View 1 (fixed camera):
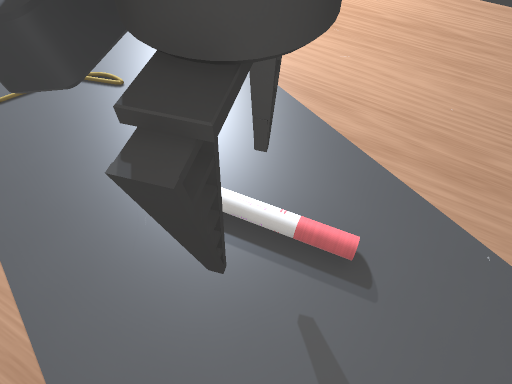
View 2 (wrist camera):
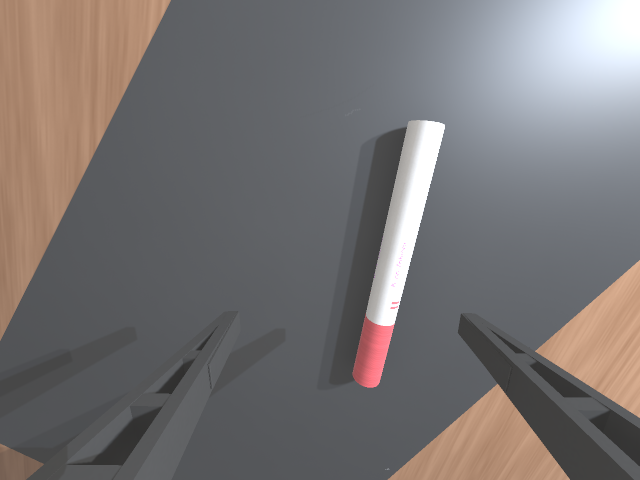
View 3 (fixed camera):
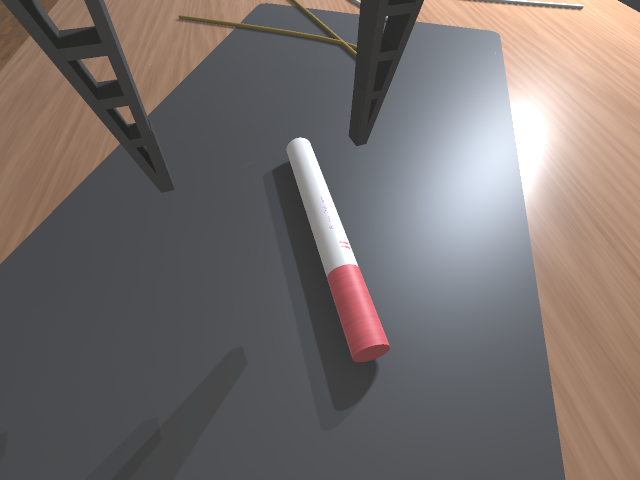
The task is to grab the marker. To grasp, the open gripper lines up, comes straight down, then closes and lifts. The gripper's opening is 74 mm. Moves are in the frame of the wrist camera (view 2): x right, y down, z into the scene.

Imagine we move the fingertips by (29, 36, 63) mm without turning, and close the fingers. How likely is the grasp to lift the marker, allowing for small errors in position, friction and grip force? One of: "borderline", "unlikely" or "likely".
borderline
